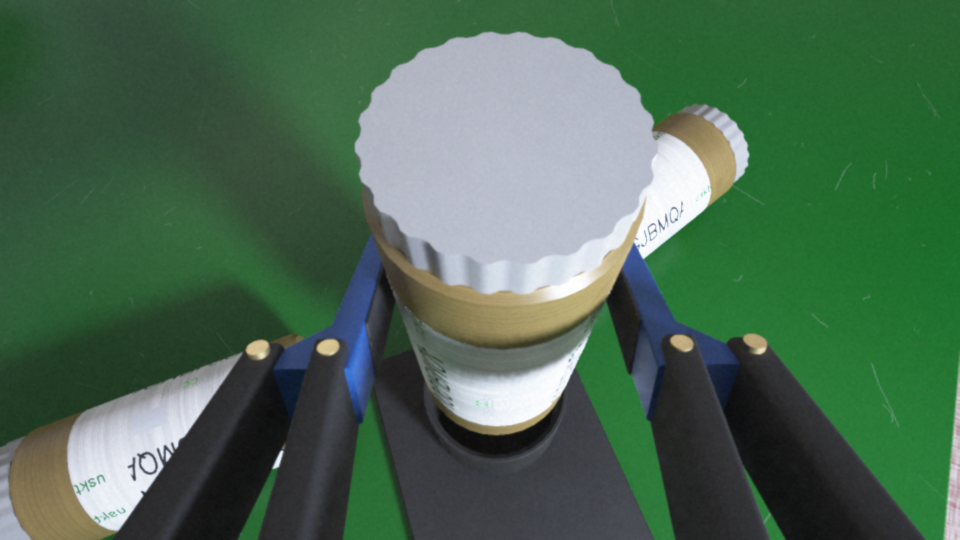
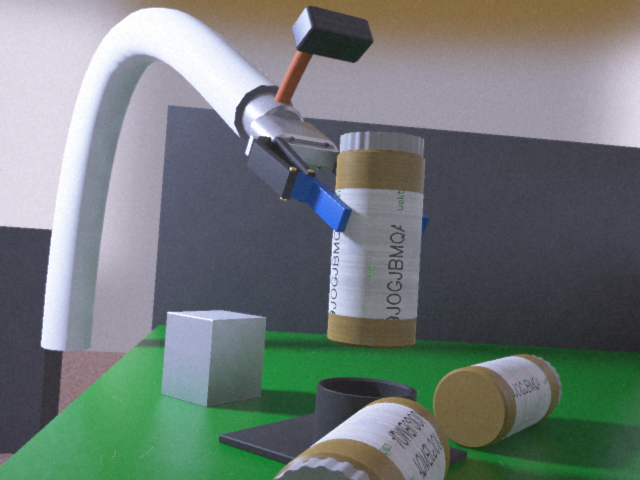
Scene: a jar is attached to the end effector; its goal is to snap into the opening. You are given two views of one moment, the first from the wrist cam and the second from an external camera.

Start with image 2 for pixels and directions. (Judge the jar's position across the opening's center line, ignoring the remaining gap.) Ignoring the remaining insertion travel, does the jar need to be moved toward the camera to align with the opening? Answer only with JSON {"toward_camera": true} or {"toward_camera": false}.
{"toward_camera": false}

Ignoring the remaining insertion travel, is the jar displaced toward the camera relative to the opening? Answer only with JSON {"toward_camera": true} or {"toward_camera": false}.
{"toward_camera": true}

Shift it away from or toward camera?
Away
